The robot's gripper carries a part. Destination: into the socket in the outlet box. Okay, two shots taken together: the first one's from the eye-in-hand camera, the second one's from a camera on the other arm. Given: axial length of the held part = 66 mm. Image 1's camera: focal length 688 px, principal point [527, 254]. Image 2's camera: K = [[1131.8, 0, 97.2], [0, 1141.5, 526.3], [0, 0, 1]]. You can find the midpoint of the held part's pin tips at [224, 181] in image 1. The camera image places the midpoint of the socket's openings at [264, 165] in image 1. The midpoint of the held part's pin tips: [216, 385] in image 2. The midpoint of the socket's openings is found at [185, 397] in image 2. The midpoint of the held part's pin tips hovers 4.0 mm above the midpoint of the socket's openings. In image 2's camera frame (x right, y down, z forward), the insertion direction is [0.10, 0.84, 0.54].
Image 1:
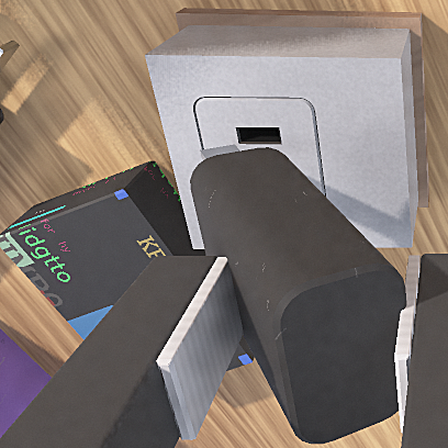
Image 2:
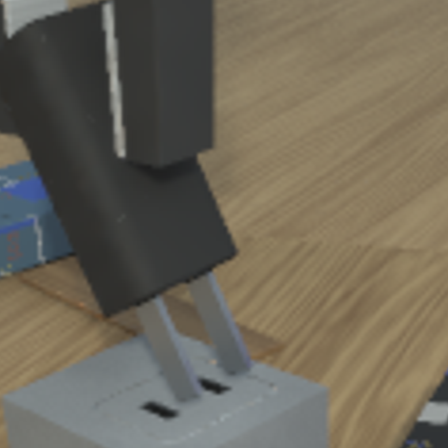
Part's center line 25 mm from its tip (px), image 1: [260, 231]
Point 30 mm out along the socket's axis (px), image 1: [217, 240]
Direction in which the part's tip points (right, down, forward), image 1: [-0.56, -0.42, 0.72]
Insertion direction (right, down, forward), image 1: [-0.07, -0.52, 0.85]
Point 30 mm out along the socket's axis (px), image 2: [174, 237]
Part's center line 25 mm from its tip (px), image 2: [157, 254]
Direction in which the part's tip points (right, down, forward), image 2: [0.43, 0.89, 0.15]
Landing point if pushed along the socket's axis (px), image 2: [217, 405]
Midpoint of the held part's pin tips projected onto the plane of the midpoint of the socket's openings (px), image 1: [230, 172]
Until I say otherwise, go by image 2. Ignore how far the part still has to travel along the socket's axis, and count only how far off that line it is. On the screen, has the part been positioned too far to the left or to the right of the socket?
It has been positioned too far to the right.
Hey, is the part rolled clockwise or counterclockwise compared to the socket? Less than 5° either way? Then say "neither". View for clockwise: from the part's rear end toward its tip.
neither
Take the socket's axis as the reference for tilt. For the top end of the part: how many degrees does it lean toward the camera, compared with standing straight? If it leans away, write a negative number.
-21°
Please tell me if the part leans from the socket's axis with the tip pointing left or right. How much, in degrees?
21° right
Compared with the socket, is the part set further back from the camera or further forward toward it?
Further forward
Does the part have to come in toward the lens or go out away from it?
out
